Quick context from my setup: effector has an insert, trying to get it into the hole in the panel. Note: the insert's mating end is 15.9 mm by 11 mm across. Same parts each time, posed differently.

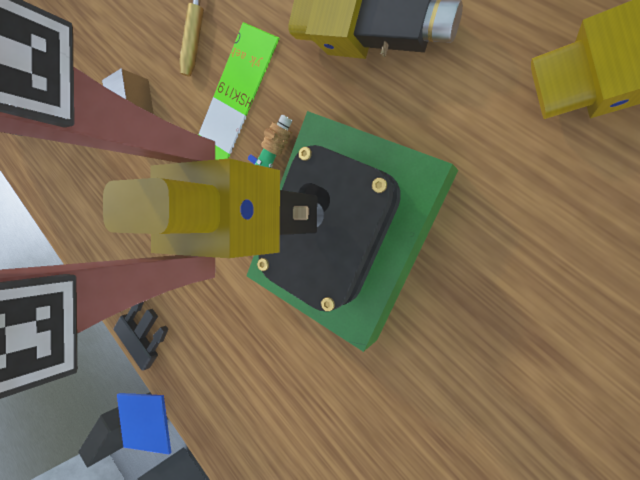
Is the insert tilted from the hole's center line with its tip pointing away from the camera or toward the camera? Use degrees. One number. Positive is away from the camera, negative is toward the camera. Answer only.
0

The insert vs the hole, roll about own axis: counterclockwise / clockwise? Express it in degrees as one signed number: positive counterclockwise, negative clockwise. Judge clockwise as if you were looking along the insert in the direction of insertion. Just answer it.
24

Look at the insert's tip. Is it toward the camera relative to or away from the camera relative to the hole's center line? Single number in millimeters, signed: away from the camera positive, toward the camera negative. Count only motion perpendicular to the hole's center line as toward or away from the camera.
-1

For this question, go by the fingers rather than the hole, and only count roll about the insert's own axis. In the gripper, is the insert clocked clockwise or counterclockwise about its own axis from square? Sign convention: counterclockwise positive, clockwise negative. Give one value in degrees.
0

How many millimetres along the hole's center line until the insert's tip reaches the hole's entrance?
6 mm

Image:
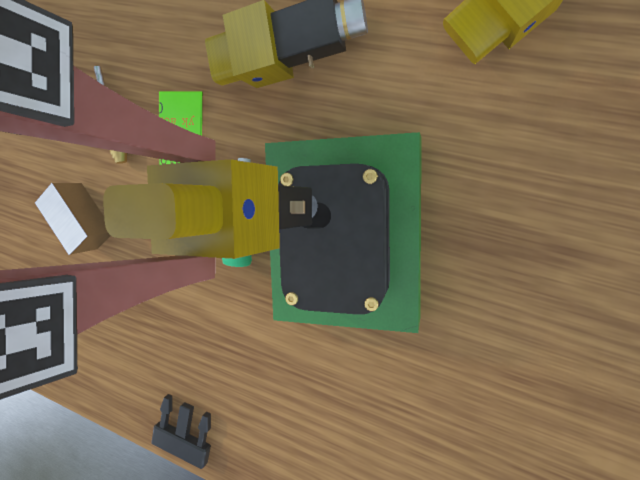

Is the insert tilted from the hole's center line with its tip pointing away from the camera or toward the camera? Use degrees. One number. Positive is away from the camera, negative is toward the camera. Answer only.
-6

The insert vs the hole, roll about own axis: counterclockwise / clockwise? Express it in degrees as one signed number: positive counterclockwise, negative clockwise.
0

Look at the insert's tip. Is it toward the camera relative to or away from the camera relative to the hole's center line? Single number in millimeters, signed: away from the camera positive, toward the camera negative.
2

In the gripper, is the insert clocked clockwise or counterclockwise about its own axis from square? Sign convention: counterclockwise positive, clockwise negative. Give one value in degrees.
0

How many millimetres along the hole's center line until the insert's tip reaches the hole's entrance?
8 mm

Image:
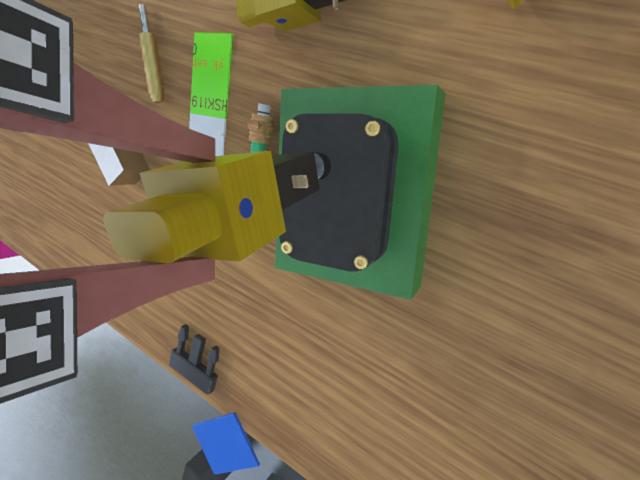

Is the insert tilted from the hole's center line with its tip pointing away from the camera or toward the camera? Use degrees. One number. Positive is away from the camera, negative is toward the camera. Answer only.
0

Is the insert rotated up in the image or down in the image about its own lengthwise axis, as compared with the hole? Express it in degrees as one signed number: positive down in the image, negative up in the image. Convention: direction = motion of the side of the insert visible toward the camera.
-8

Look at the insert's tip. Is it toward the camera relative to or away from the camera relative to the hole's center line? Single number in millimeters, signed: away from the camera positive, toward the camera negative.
-2

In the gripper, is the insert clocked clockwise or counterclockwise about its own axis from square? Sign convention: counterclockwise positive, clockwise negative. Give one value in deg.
0

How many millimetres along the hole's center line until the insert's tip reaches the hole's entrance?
9 mm

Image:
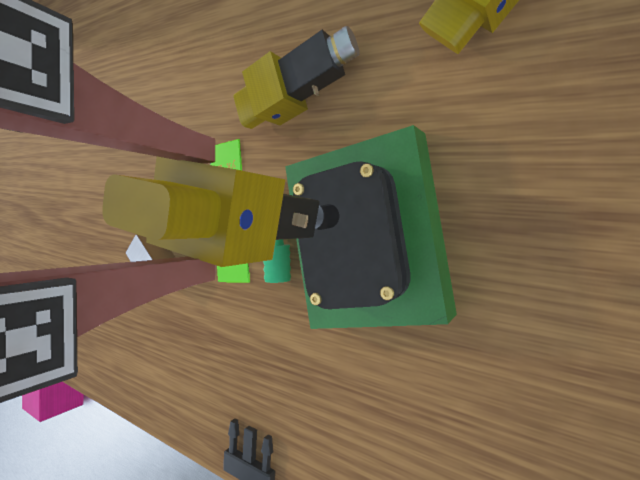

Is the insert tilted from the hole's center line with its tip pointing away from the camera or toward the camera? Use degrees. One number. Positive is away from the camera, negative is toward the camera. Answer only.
4

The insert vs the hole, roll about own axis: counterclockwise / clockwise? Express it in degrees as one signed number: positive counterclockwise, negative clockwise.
-21

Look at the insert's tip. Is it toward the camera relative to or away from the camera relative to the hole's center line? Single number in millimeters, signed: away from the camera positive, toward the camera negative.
-5

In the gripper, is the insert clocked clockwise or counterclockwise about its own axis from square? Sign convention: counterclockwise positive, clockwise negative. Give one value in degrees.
-11

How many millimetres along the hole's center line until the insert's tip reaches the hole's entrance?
22 mm

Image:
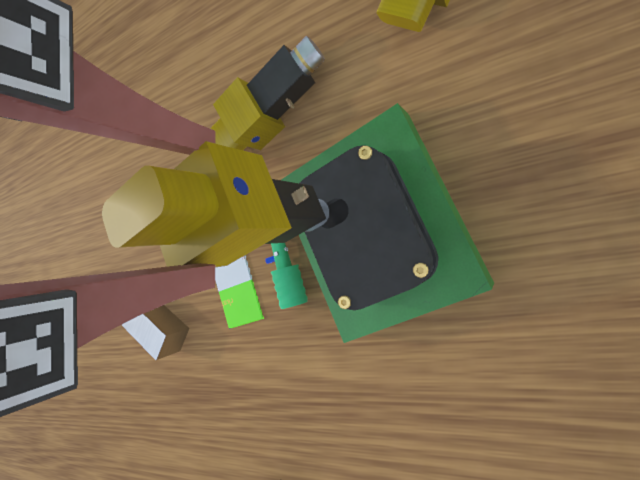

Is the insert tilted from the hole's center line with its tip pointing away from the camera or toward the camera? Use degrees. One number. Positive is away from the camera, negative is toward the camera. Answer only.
-2

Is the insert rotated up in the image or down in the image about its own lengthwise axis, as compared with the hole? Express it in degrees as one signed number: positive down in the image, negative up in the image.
0

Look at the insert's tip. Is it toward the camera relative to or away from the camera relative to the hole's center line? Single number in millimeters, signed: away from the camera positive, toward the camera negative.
1

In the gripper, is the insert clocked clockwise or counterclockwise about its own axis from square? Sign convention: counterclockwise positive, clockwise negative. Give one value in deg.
27

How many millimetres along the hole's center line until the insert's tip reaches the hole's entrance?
16 mm

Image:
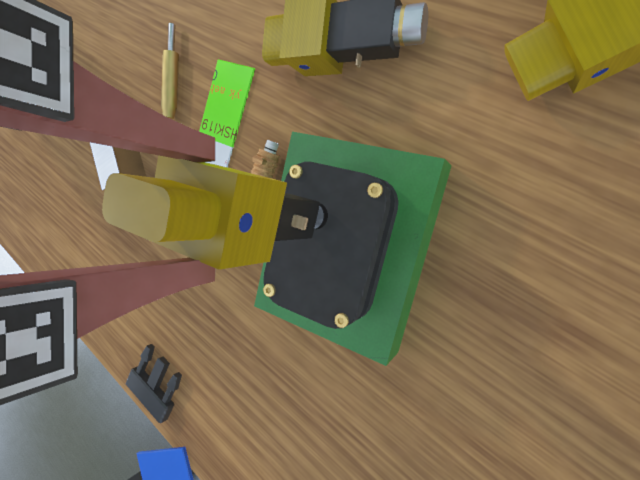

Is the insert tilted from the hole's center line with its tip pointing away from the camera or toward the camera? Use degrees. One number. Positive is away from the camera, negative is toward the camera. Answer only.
0

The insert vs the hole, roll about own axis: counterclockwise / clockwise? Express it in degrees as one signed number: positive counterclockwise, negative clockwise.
0

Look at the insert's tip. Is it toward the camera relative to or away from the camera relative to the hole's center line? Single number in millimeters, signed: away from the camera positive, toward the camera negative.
0

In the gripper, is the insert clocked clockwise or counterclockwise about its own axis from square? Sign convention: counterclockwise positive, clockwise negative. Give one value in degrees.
-14

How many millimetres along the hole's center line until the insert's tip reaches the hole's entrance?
3 mm
